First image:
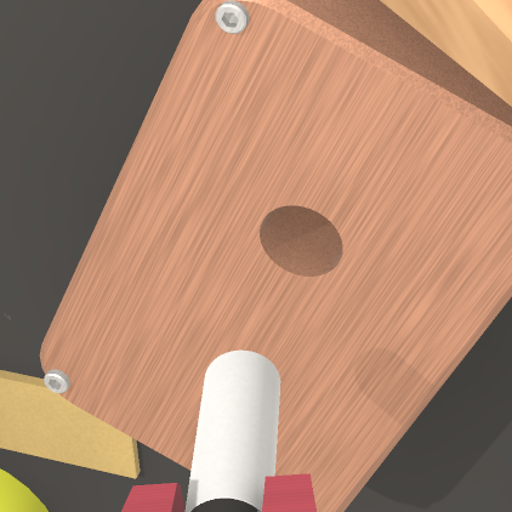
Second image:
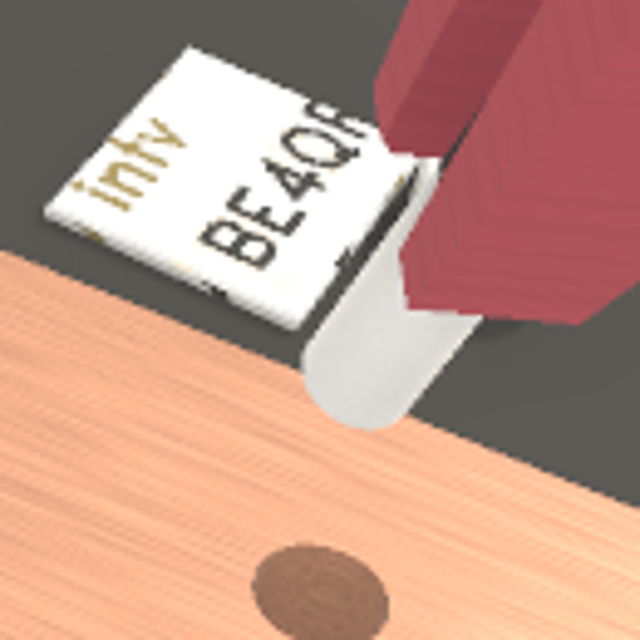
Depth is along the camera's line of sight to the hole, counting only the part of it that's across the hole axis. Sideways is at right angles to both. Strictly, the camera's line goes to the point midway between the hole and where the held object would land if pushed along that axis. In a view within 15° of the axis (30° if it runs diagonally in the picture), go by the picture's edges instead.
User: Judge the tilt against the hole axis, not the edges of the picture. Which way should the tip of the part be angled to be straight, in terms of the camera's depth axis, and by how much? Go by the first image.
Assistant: Toward the camera, 14°
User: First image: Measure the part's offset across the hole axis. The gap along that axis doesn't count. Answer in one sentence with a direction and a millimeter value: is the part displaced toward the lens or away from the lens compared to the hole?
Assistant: It is displaced 2.7 mm away from the lens.
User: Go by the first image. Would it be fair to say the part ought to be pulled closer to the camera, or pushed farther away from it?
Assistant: pulled
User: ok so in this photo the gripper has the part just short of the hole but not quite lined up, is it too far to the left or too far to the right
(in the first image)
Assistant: too far to the right
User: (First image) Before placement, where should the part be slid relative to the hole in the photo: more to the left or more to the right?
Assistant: It should be slid more to the left.
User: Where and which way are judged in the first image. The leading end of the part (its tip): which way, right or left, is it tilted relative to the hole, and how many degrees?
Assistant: Left, 12°
